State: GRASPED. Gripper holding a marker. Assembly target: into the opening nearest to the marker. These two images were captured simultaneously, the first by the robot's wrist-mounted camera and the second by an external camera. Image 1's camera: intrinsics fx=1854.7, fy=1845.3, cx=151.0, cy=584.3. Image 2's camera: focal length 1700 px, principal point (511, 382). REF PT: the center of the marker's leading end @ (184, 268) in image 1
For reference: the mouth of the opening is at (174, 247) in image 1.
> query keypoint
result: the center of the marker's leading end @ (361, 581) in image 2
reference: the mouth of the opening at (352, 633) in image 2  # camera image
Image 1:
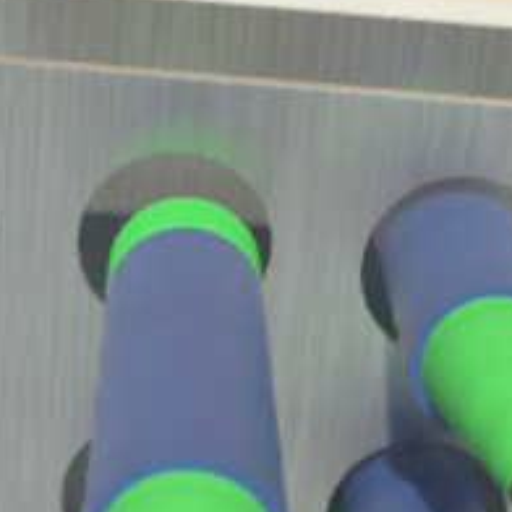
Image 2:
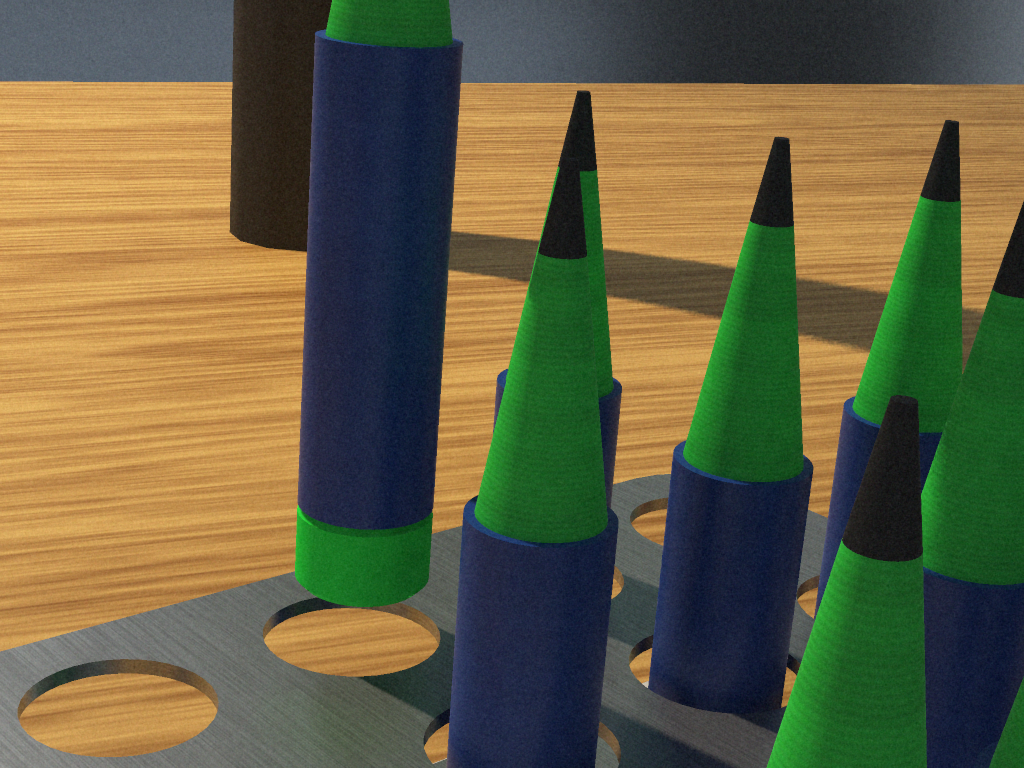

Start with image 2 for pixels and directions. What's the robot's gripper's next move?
It's lined up and straight, so guide it straight in.
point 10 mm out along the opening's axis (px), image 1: (173, 277)
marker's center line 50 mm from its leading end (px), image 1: (185, 460)
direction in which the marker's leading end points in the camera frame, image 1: [0.01, -0.49, 0.87]
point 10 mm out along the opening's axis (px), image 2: (355, 561)
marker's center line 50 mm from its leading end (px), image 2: (381, 187)
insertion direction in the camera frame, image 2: [-0.07, 0.95, 0.31]
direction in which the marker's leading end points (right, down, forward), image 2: [-0.07, 0.95, 0.31]
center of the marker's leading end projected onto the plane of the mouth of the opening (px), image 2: (359, 631)
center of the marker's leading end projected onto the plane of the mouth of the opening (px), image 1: (184, 248)
